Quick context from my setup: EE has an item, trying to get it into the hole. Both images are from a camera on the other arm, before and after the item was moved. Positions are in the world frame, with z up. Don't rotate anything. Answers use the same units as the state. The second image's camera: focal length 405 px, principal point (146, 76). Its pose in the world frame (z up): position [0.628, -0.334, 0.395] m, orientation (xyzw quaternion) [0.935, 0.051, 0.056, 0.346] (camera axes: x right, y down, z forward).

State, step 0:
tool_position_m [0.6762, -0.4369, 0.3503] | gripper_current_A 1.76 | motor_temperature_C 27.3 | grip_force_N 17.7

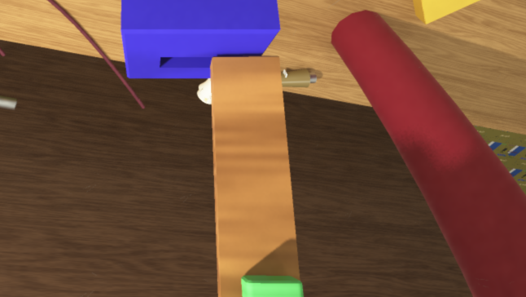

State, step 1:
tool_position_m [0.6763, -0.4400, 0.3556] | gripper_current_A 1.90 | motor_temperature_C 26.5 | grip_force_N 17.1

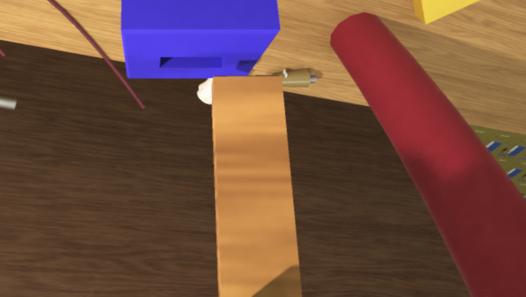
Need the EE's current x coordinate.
0.6763
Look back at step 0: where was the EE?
[0.6762, -0.4369, 0.3503]
